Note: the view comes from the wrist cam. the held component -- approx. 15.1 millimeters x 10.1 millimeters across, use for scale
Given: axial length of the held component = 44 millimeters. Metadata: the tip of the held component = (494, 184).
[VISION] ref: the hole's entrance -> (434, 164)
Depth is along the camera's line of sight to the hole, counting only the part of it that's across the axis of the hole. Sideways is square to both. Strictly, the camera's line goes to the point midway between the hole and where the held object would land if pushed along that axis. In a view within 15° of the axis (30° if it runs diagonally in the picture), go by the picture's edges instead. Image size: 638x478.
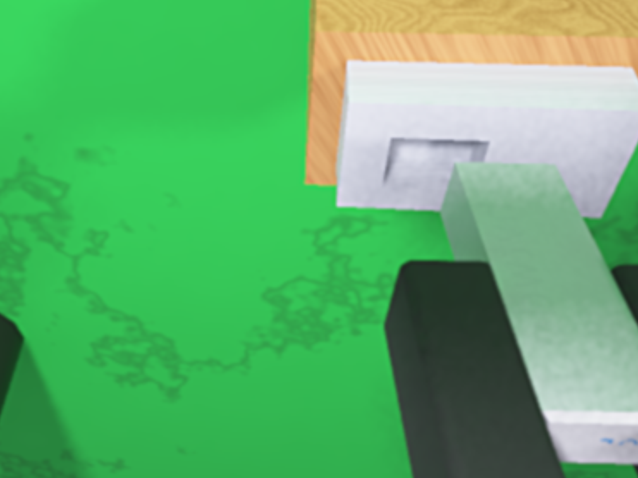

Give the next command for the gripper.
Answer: Tilt the held component's back end 6° left, pivoting on its tip. Turn it 3° counterclockwise, as seen from its back end. Move the held component 8.9 mm left and 8.9 mm away from the camera. Then slide it straight in.
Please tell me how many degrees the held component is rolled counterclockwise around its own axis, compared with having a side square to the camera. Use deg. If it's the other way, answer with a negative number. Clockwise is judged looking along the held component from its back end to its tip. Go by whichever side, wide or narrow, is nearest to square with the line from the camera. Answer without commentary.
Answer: -30
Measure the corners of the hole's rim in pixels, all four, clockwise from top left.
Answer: (390, 137), (490, 140), (475, 190), (382, 186)
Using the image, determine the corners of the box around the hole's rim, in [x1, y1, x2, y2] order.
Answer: [382, 137, 490, 190]
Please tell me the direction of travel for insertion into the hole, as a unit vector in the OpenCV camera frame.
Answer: [0.11, -0.72, 0.68]
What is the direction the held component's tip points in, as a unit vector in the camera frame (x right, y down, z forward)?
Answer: [0.02, -0.68, 0.73]
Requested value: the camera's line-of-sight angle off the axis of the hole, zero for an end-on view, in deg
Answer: 43°
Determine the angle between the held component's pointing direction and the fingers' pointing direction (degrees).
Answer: 0°
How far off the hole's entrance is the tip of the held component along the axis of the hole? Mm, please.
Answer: 16.5 mm
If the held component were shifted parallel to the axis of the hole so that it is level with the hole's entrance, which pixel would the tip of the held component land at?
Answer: (479, 117)
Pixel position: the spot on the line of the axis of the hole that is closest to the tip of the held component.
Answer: (443, 231)
